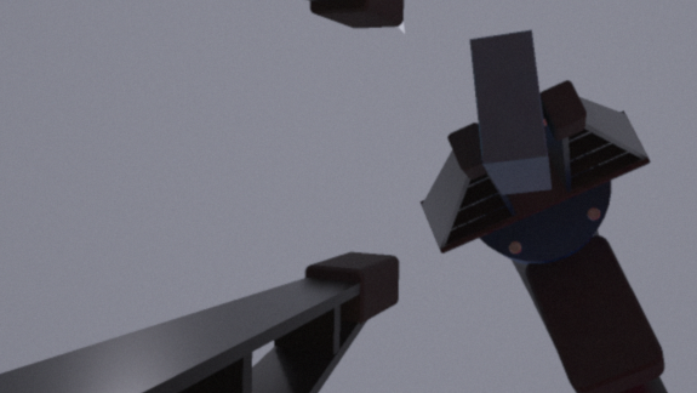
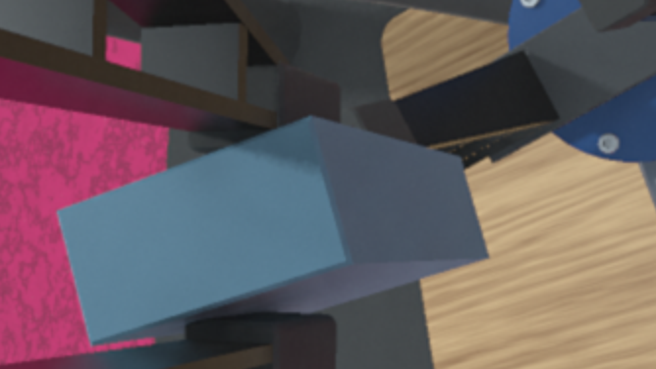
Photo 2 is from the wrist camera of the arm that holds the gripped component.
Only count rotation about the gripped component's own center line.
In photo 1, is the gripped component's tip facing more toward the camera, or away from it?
Toward

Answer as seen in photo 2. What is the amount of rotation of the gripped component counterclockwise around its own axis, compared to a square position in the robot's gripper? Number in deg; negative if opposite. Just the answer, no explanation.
18
